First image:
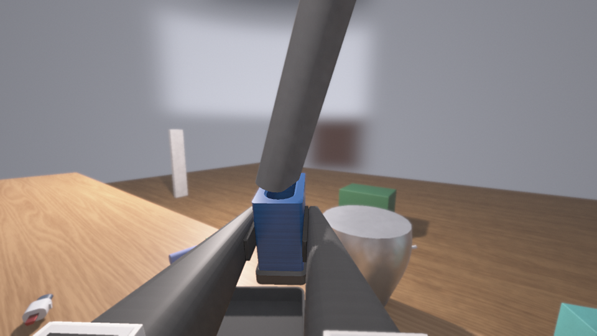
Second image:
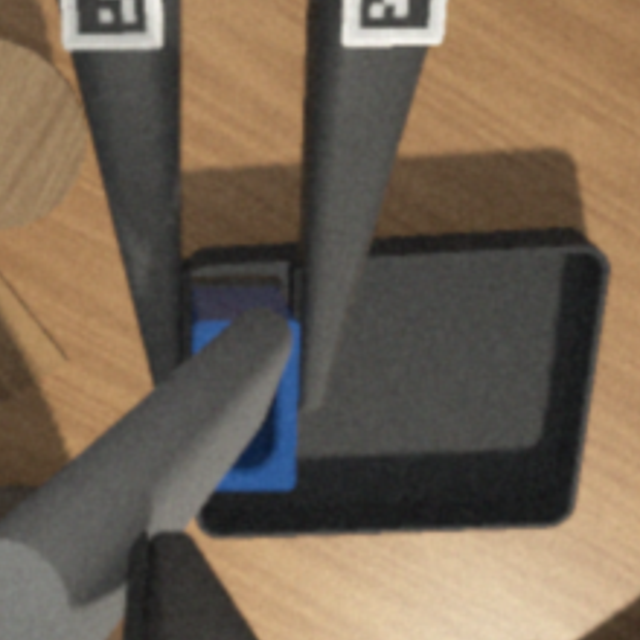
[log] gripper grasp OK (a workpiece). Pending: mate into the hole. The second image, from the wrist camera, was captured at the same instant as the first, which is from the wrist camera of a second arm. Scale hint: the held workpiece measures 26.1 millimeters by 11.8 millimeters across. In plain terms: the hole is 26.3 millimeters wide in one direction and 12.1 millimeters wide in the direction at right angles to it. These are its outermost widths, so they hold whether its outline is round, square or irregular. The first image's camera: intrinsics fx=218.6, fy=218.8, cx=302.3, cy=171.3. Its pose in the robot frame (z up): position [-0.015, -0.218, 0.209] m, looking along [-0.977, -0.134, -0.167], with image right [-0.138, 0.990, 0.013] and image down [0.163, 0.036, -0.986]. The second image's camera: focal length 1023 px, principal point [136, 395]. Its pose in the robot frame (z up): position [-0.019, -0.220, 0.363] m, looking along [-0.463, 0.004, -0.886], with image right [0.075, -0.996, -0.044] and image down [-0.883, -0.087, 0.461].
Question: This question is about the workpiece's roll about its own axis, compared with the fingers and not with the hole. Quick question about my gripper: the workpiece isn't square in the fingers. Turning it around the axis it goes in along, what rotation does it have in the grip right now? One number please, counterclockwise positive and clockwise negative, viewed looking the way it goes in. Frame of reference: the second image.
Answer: -19°

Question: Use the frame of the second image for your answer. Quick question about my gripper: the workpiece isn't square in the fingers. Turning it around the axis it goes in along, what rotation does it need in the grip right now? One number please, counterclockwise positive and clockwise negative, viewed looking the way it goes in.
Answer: 19°

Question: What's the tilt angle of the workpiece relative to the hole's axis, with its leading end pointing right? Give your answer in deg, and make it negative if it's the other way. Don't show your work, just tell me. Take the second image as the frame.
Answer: 17

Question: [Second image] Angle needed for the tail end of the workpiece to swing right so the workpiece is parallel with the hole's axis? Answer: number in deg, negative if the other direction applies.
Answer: 17

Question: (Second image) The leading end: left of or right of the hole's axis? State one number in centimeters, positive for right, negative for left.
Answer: 0.21

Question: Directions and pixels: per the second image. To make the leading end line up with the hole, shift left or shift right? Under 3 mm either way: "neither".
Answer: neither

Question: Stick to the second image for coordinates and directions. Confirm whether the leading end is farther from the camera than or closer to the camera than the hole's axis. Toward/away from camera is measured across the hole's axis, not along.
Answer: closer

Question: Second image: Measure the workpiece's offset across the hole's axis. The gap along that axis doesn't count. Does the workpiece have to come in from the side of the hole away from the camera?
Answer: No

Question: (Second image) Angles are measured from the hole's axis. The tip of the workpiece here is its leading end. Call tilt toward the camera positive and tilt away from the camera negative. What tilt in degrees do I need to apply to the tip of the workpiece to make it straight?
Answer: +5°

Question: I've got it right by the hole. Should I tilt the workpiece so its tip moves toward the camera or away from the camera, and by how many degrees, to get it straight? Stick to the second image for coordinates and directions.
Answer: Tip toward the camera, 5°

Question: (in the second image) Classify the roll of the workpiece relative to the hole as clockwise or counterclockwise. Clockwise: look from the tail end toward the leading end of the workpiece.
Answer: clockwise

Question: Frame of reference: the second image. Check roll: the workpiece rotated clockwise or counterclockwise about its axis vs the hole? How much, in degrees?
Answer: clockwise, 19°
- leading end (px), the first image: [279, 179]
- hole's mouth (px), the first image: [282, 185]
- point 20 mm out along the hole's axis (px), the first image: [280, 143]
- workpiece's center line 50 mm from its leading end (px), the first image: [316, 48]
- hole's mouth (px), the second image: [244, 408]
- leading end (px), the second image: [247, 373]
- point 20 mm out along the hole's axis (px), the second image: [253, 442]
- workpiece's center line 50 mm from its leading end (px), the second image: [166, 463]
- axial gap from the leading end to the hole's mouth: 0.66 cm
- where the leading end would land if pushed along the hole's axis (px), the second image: [245, 363]
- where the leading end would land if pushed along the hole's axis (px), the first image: [279, 194]

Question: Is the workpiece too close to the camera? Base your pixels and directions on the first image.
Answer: Yes.
